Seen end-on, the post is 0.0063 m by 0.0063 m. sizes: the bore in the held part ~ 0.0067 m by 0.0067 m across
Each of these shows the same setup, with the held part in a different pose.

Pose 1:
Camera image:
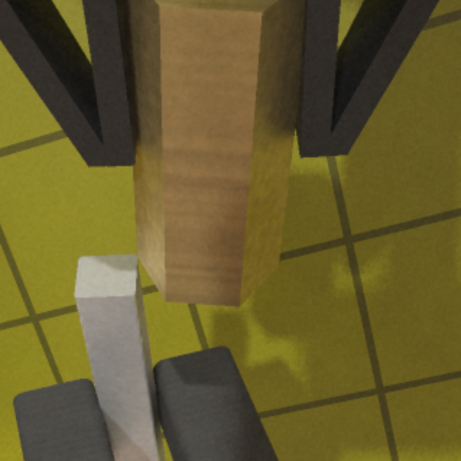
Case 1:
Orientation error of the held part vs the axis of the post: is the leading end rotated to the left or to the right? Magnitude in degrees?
Left, 4°
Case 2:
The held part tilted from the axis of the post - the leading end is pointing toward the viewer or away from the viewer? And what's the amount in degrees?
Away, 1°
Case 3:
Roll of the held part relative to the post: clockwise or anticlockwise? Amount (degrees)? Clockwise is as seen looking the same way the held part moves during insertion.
Clockwise, 5°
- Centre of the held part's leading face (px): (207, 263)
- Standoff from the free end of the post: 0.6 mm

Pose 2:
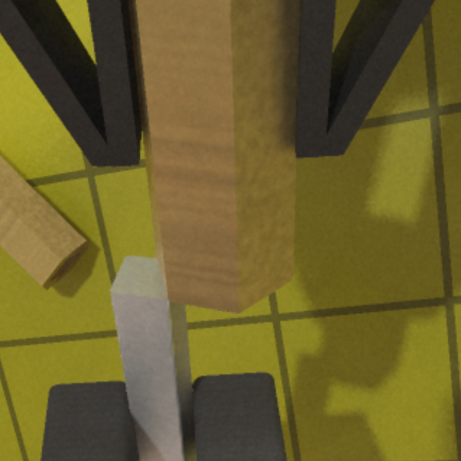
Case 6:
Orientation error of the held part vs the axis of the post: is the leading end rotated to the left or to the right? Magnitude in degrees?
0°
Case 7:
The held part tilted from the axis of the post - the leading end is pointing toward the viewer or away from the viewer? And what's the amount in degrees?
Toward, 1°
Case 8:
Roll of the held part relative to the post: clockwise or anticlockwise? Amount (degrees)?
Clockwise, 6°
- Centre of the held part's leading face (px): (223, 271)
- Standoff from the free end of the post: 0.5 mm
